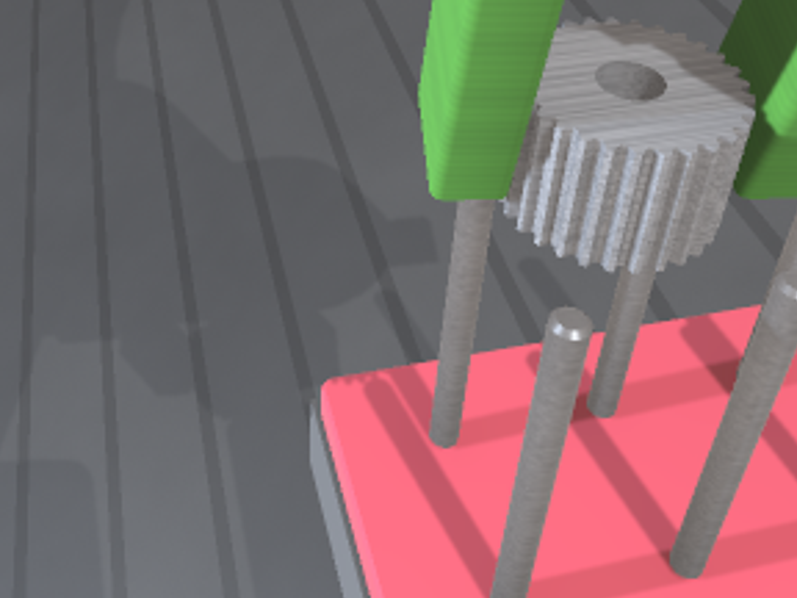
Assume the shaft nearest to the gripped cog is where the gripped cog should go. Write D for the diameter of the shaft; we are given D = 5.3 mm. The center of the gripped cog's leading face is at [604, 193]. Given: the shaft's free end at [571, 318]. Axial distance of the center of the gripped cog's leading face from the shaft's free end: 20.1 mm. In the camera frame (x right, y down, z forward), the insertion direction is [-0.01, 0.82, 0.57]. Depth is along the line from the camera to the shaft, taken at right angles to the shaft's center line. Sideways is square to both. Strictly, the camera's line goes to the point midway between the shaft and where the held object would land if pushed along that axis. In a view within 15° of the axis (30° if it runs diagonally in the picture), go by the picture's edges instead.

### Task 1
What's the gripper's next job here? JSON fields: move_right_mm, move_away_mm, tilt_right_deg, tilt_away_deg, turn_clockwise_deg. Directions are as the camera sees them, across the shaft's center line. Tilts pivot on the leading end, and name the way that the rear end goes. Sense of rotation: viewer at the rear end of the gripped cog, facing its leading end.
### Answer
{"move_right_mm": -0.4, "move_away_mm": 0.0, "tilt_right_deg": 0, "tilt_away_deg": 0, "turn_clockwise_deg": 0}
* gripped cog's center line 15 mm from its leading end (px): [630, 81]
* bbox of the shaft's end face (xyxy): [556, 307, 587, 330]
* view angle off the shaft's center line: 44°
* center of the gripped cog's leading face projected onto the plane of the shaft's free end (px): [575, 319]
